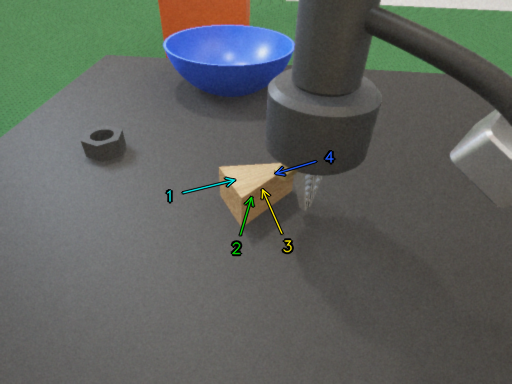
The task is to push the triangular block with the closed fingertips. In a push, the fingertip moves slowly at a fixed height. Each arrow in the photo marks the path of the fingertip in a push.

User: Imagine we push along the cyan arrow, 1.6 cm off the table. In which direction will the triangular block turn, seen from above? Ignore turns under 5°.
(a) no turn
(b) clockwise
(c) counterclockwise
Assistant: b
